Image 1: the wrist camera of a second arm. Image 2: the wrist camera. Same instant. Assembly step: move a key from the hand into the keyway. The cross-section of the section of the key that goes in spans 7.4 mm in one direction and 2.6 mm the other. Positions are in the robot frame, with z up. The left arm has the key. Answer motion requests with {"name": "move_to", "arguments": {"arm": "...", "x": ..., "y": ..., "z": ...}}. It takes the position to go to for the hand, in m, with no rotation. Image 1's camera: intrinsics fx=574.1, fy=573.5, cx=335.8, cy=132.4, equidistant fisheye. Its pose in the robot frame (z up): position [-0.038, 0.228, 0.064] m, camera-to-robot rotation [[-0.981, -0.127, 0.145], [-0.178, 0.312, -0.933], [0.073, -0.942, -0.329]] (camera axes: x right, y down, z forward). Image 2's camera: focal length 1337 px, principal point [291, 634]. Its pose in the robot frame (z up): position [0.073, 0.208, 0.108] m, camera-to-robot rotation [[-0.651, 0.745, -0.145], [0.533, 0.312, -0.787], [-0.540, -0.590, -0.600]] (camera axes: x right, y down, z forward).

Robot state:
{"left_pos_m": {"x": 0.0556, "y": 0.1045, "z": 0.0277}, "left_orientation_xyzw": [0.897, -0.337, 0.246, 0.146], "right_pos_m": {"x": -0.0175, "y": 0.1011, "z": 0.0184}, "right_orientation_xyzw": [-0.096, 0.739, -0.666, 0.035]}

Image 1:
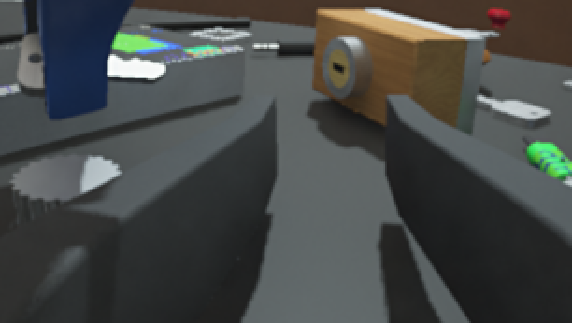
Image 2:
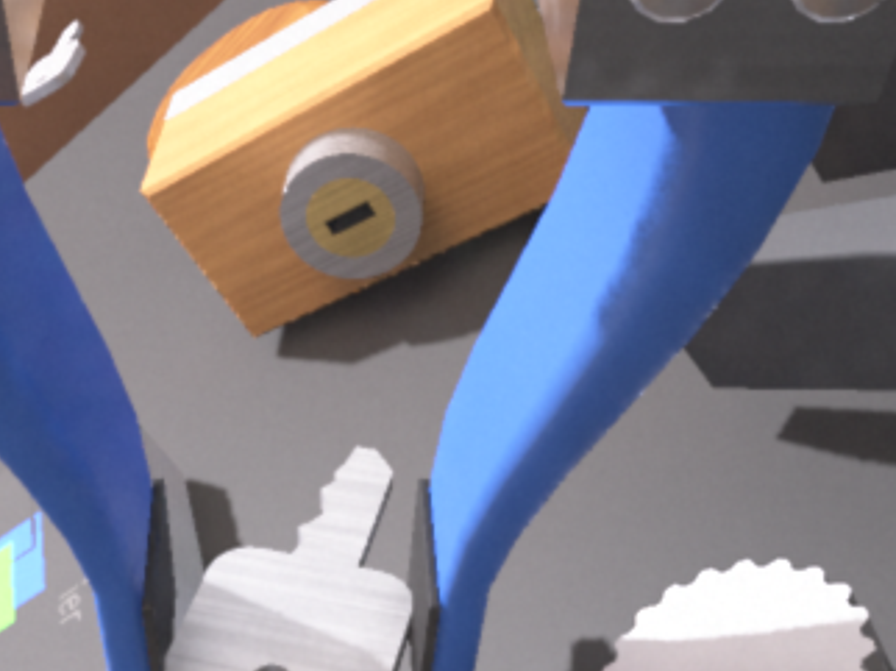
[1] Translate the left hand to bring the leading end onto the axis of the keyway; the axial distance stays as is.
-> {"name": "move_to", "arguments": {"arm": "left", "x": 0.0645, "y": 0.0947, "z": 0.0213}}
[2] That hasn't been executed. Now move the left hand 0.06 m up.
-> {"name": "move_to", "arguments": {"arm": "left", "x": 0.0556, "y": 0.1045, "z": 0.0877}}
